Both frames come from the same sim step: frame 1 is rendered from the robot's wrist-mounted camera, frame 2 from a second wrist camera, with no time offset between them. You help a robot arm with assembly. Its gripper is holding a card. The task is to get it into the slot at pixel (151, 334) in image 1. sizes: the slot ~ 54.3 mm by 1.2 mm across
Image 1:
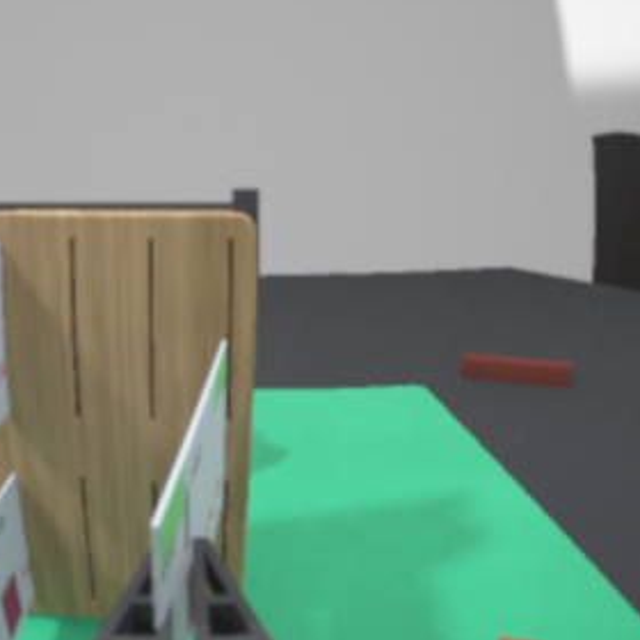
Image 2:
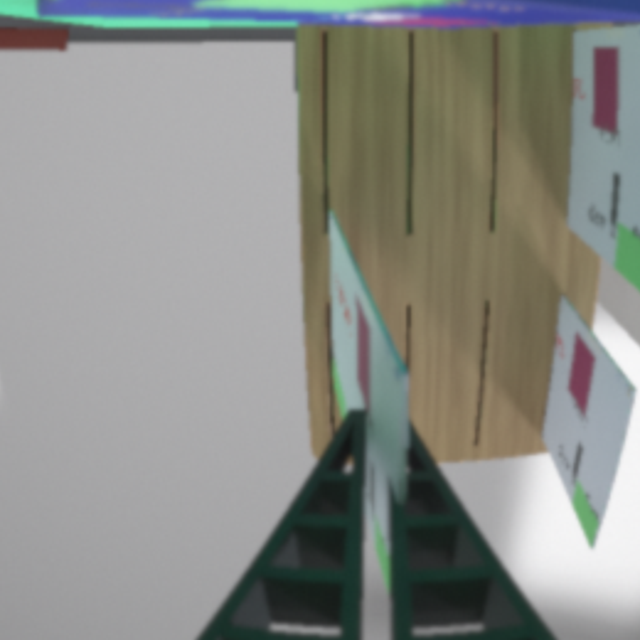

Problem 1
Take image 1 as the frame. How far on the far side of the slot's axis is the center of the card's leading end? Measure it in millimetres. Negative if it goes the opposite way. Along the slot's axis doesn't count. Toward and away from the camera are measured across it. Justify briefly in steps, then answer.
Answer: Image 1: tip at (223, 426), slot at (151, 334)
Image 2: tip at (333, 303), slot at (407, 383)
Let g be the gap along the axis, d the offset away from image 1's camera, and s the offset to the right in image 1
s ≈ 20.0 mm
In image 1 it looks 21.9 mm out along the axis: 0.25 g + 0.93 d - 0.26 s = 21.9
In image 2 it looks -24.1 mm out along the axis: 0.56 g - 0.83 d - 0.05 s = -24.1
Solving: g = 1.4 mm, d = 28.8 mm
Answer: 28.8

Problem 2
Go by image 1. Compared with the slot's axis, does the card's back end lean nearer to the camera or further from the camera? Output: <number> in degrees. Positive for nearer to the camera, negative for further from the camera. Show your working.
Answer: If it were straight, the card would be seen about 25° from end-on
It's seen about 27° from end-on
Its back end leans 27 - 25 = 2° further from the camera, so its tip points nearer to the camera
Answer: -2

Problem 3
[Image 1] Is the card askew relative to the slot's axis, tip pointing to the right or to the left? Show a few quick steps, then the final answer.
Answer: Tip at (223, 426)
50 mm back along its center line: (196, 525)
If it were straight, that would be at (240, 519)
The difference has a component of 43.5 px to the left
At about 4.83 px/mm, that's 43.5 / 4.83 = 9.0 mm
Its back end leans asin(9.0 / 50) = 10° that way, so its tip points to the right
Answer: right
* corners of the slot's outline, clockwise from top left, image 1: (148, 243), (152, 243), (154, 418), (150, 418)
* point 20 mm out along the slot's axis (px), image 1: (146, 354)
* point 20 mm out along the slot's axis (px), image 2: (410, 422)
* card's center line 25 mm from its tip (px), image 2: (344, 343)
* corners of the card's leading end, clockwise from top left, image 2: (329, 215), (333, 215), (337, 380), (334, 380)
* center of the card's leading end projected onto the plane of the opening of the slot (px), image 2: (333, 301)
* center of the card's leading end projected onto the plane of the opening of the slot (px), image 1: (222, 424)

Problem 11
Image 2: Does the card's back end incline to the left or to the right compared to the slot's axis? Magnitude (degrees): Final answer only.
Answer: right, 10°

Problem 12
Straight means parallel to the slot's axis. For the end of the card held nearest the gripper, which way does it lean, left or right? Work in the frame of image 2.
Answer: right
